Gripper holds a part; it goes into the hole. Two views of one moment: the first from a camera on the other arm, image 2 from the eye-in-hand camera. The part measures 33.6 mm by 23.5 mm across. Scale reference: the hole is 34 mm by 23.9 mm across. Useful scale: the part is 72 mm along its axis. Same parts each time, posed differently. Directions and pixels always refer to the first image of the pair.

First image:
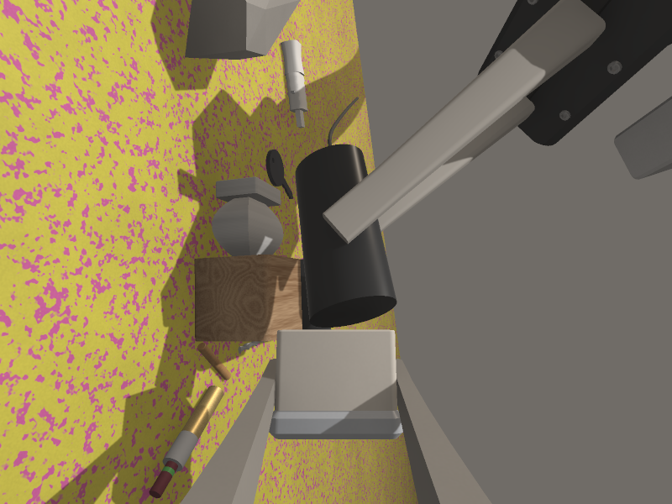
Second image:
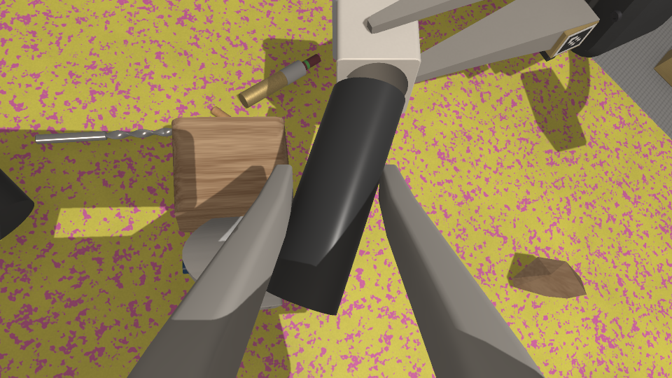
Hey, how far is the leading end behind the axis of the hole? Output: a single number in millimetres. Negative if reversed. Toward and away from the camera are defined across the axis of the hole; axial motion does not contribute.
3.2

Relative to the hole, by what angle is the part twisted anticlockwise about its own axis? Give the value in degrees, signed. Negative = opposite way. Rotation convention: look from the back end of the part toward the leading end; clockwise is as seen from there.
-27

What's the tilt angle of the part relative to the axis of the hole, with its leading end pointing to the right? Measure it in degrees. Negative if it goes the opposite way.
8

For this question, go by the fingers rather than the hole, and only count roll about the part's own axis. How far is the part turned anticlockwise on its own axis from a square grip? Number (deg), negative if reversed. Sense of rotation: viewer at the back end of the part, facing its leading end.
-25

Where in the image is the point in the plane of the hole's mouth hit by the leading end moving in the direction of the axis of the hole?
[352, 330]

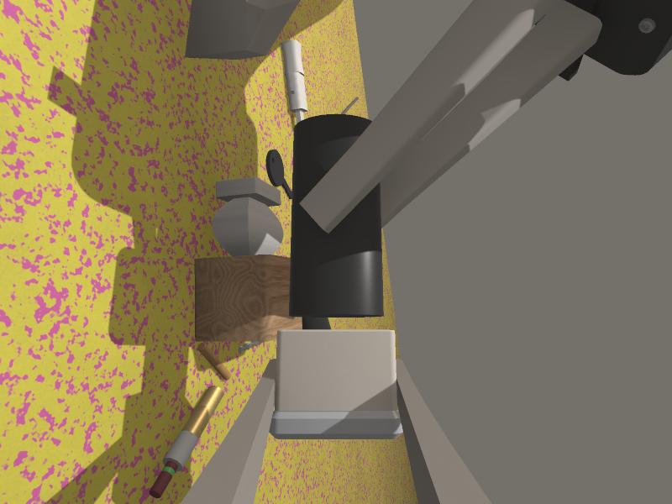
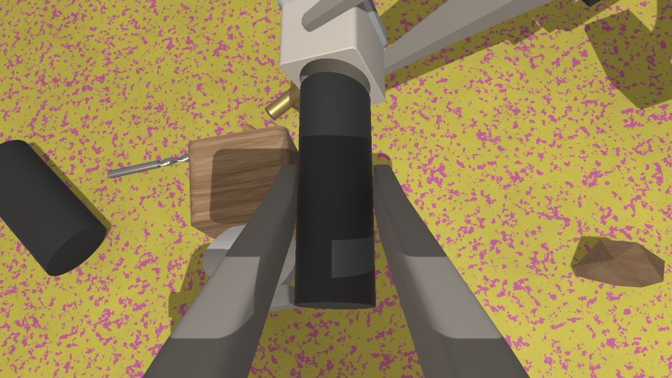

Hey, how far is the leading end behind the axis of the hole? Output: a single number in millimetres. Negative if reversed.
-0.1

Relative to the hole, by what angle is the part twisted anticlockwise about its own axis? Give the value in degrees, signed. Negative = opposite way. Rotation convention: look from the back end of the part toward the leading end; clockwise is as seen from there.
0

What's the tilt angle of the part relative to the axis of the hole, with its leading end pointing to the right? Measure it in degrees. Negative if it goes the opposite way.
0

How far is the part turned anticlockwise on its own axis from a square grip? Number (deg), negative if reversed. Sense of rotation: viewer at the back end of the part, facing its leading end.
21

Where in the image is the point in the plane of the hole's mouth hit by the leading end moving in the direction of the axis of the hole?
[336, 330]
